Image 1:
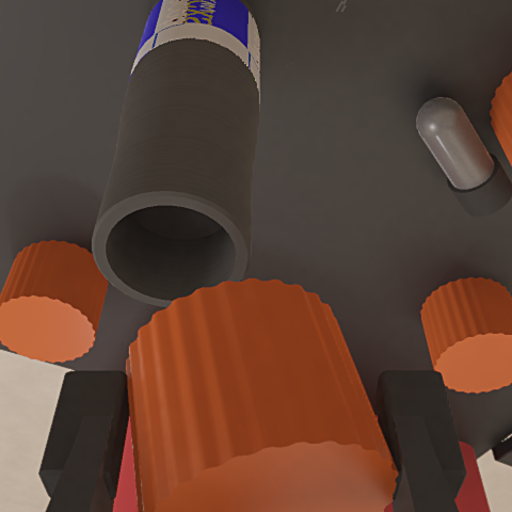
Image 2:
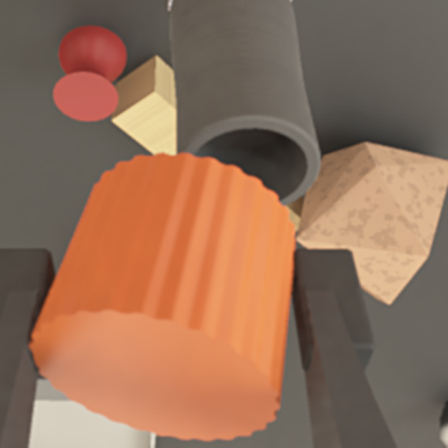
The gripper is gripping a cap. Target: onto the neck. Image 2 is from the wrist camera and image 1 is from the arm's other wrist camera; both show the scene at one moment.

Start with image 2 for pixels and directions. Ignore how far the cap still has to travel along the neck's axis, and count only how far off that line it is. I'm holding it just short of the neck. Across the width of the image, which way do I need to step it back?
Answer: To the right.

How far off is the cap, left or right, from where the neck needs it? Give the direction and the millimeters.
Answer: 11.1 mm left

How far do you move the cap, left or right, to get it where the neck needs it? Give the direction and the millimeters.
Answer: 11.1 mm right

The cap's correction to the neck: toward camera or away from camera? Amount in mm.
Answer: Away from camera, 6.5 mm.

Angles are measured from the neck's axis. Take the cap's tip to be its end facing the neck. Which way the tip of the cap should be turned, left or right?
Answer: It should be turned to the left.

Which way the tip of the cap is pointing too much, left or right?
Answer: It points too much to the right.
